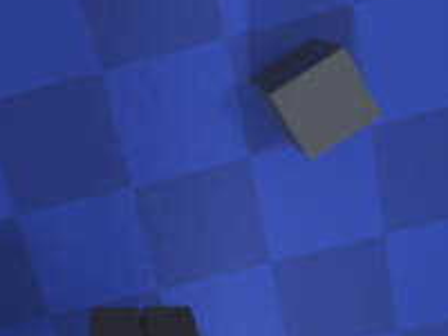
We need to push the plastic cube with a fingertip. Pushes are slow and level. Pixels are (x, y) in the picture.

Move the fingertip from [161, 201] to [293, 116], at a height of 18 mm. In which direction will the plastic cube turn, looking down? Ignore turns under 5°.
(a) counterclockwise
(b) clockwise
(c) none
c
